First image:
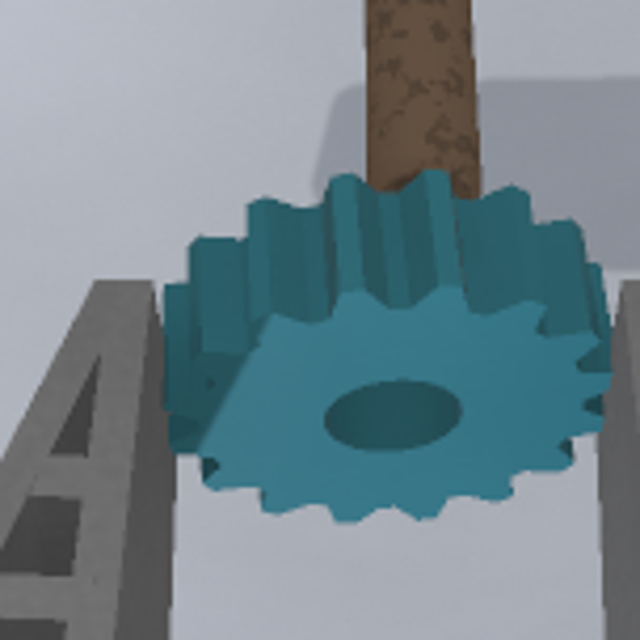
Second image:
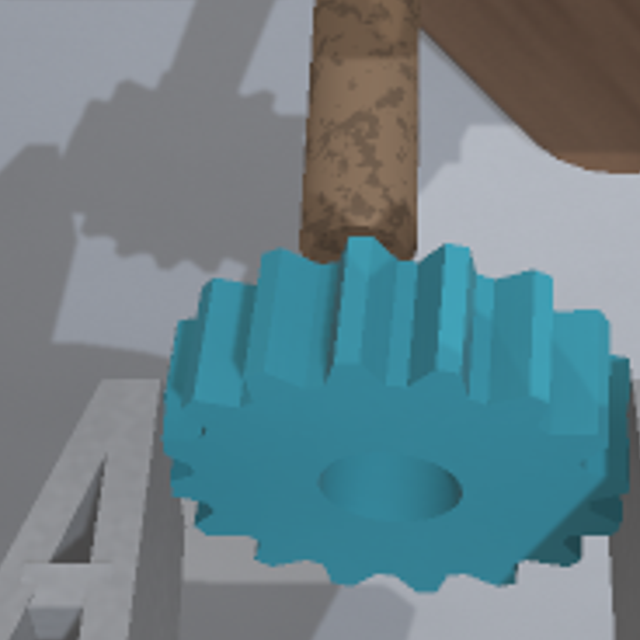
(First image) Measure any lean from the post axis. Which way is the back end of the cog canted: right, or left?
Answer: It's canted right.

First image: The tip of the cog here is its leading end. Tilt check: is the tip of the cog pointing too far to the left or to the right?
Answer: left

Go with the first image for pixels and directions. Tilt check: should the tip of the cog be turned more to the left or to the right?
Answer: right

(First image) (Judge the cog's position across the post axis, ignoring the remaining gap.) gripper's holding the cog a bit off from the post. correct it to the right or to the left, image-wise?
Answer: to the right

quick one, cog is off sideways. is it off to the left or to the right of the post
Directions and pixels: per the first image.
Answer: to the left
